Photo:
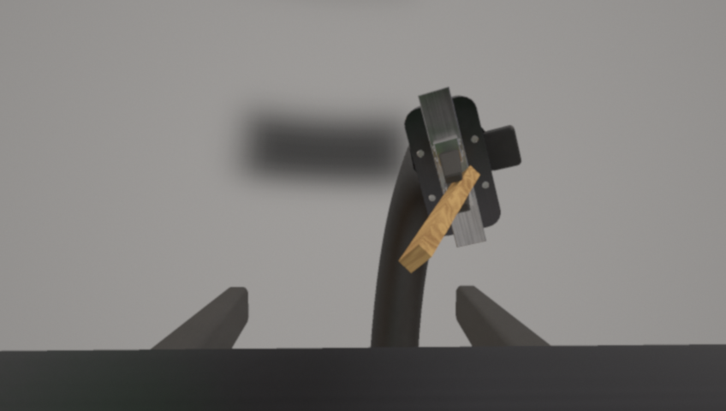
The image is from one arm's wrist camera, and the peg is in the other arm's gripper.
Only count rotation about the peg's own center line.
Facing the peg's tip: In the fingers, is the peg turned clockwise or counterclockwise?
counterclockwise
